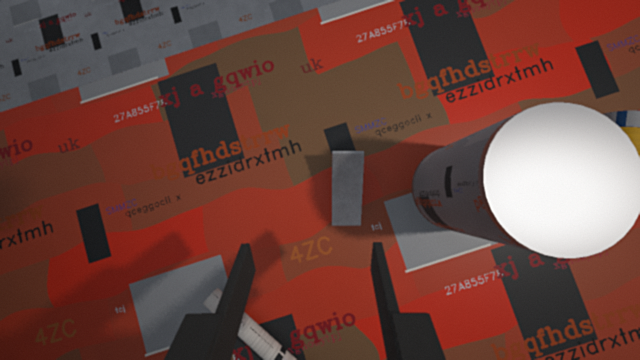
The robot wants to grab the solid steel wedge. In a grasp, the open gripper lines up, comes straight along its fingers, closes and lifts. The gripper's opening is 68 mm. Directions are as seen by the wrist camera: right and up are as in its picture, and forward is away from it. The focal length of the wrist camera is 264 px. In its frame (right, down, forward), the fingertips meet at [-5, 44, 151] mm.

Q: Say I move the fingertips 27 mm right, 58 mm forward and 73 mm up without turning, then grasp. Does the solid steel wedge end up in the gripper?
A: Yes

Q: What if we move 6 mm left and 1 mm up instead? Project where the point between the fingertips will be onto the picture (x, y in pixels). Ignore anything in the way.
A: [301, 255]

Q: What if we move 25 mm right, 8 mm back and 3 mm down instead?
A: [357, 265]
